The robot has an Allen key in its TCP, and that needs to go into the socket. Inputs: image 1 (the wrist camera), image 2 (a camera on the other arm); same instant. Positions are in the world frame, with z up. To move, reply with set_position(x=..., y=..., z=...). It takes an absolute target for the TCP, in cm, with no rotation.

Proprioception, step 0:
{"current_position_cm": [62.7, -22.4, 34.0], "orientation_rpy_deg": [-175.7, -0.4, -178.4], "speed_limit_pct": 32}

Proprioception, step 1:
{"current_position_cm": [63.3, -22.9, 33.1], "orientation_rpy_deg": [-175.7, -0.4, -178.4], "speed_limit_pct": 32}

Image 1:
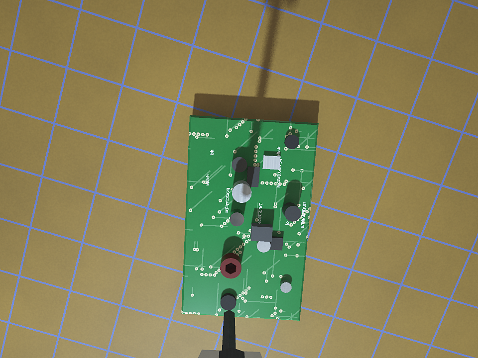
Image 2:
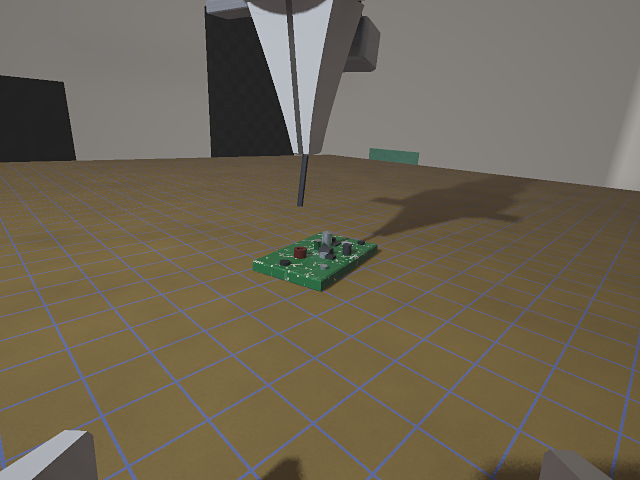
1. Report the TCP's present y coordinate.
-22.9 cm
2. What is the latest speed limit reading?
32%
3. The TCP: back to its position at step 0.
set_position(x=62.7, y=-22.4, z=34.0)
